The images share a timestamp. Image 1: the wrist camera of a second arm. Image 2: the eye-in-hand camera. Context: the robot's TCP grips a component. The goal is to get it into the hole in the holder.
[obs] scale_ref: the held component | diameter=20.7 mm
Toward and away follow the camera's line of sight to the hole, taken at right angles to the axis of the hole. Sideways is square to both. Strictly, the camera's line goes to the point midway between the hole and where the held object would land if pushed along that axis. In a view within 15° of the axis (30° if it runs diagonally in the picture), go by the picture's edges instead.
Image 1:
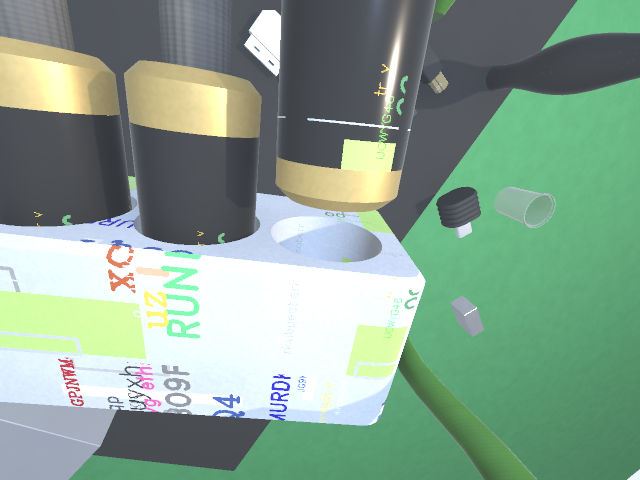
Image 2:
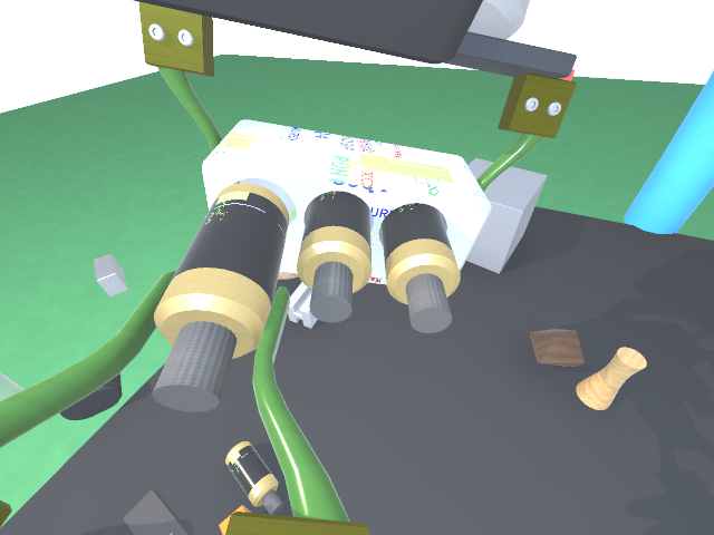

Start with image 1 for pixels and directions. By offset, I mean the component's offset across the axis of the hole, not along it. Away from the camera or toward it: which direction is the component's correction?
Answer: Away from the camera.
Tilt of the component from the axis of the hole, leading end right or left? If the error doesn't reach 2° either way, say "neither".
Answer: Right
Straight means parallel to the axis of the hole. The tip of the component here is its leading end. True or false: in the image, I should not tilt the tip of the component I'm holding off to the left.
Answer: False
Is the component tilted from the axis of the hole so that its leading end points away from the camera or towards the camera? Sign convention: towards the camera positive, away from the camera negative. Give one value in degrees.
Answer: 1.2
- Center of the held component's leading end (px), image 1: [334, 198]
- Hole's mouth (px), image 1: [326, 235]
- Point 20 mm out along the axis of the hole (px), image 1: [343, 133]
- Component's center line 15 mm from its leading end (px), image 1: [345, 103]
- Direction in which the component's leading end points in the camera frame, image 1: [-0.09, 0.92, 0.37]
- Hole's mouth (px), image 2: [261, 211]
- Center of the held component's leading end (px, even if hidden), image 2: [253, 211]
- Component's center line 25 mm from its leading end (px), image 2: [232, 272]
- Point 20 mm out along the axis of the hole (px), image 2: [244, 249]
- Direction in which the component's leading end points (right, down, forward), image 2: [-0.03, -0.69, 0.72]
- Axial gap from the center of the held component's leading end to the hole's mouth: 9.5 mm
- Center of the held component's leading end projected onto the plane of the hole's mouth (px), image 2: [261, 195]
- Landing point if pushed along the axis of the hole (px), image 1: [326, 247]
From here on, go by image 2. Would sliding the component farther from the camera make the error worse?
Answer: No
